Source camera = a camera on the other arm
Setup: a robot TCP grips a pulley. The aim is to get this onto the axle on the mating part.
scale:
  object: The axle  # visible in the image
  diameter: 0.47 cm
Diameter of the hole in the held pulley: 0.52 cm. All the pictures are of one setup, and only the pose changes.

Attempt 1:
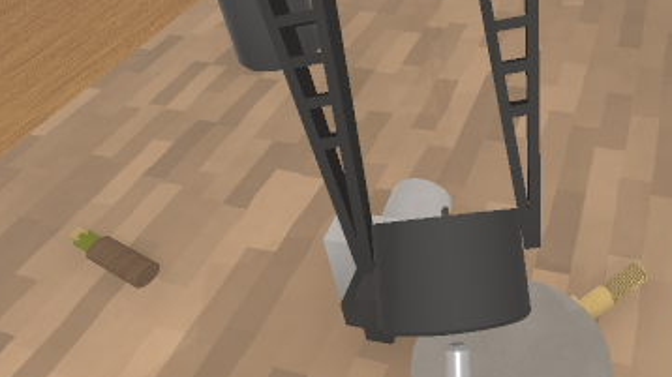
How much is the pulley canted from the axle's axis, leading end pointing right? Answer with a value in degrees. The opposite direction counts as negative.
5
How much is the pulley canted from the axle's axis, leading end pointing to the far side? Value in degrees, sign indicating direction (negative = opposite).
-3
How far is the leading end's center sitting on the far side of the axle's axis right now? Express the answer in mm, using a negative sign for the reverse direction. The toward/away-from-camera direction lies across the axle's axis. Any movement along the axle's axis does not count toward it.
-1.7
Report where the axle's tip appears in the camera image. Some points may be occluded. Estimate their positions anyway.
(457, 344)
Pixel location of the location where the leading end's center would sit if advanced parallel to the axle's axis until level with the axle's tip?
(456, 346)

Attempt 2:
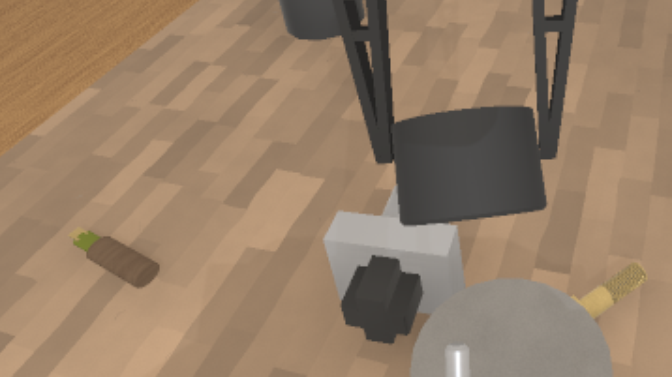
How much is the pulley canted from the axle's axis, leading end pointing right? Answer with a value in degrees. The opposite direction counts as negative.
5
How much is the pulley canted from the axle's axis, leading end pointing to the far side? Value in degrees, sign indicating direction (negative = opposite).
-2
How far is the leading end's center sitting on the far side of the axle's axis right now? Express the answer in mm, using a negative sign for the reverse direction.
-1.3
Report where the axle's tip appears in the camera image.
(457, 344)
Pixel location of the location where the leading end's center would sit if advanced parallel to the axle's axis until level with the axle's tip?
(478, 345)
